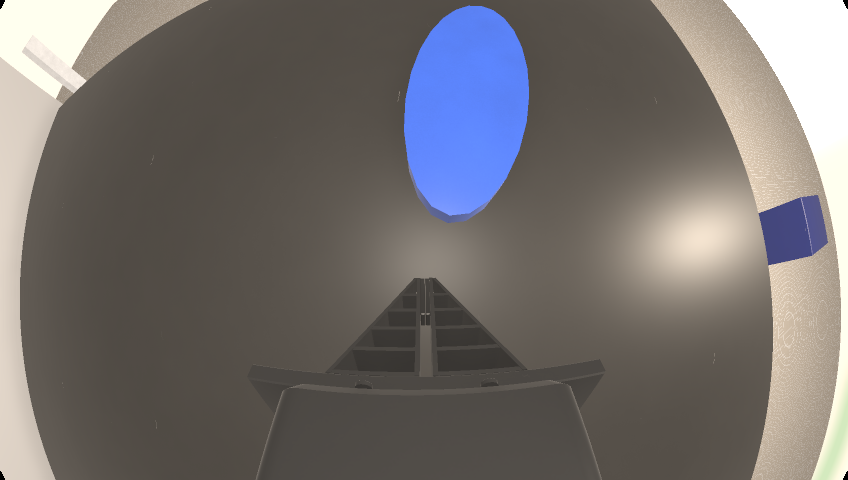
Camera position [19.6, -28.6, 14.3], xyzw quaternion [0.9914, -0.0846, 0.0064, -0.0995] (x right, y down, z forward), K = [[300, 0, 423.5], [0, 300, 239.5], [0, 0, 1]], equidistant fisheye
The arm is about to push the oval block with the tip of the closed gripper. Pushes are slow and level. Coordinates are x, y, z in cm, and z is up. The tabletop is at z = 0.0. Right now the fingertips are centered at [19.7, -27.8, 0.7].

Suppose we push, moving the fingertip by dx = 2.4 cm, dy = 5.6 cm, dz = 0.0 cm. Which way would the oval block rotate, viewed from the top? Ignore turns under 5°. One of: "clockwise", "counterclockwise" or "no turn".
no turn

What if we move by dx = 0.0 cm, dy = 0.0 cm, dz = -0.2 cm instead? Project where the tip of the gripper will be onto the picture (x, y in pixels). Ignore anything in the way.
[424, 284]
